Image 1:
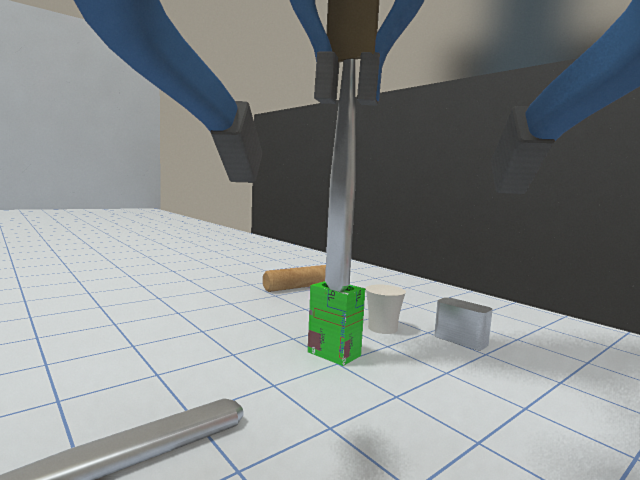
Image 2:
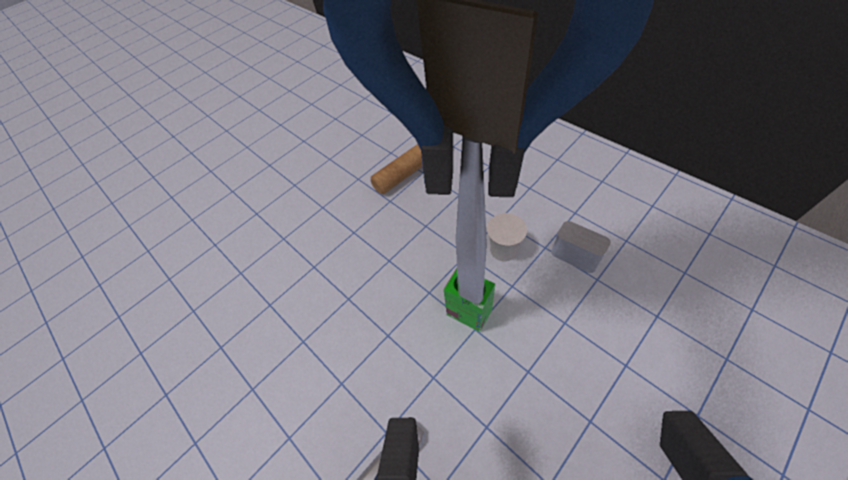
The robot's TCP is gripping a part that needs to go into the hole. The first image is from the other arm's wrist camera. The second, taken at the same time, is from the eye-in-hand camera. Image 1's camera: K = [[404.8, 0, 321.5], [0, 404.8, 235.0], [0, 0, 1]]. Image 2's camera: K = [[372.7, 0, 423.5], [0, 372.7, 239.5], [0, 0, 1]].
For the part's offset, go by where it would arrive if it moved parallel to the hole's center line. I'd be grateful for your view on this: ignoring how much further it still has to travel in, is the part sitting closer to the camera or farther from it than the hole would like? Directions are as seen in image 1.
closer

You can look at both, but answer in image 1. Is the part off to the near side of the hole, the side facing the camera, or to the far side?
near
